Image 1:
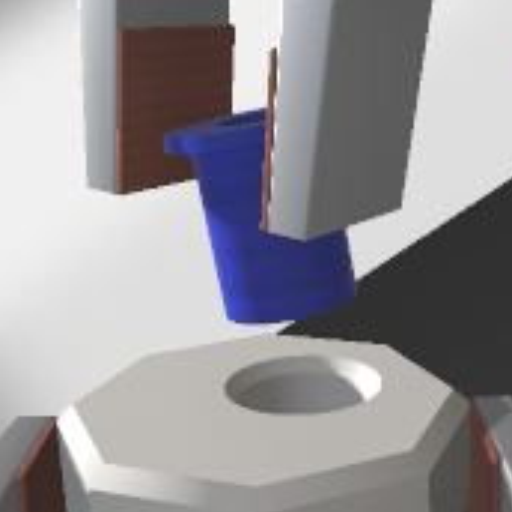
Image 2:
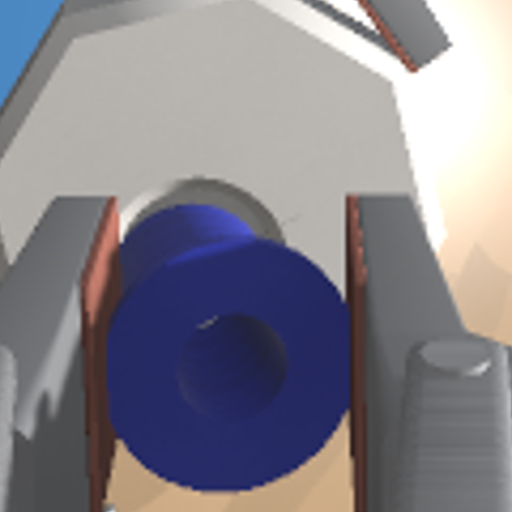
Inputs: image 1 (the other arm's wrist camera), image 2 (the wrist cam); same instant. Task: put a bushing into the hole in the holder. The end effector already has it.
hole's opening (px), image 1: (302,383)
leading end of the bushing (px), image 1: (291,301)
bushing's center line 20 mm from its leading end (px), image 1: (261,148)
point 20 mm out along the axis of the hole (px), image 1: (296,238)
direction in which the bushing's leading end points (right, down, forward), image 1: [0.19, 0.95, 0.24]
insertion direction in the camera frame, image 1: [0.04, 0.96, 0.27]
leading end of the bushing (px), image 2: (188,284)
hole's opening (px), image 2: (195,268)
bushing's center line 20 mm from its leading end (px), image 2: (224,352)
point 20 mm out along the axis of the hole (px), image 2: (201,341)
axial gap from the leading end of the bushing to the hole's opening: 12.5 mm
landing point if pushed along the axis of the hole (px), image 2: (185,242)
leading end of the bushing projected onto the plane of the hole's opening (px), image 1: (295,392)
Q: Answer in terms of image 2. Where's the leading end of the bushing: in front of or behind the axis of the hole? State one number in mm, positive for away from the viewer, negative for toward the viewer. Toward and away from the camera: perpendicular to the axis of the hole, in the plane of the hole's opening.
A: -3.1
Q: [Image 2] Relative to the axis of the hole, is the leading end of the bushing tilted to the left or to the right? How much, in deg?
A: left, 8 deg
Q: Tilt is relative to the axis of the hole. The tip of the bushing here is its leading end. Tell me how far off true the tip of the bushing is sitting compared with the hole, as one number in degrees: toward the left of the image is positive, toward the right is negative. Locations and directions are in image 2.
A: 8°
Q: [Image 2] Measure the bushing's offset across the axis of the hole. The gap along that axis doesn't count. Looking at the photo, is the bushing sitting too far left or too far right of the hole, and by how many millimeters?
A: Too far left, 0.9 mm
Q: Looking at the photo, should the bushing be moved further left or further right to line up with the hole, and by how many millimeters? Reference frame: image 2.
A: Further right, 0.9 mm
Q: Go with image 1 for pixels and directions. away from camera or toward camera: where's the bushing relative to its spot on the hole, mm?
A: toward camera, 3.1 mm
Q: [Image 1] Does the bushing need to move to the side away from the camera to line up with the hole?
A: Yes
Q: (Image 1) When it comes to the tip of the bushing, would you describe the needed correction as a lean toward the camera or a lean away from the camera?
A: Away
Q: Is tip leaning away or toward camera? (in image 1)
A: toward
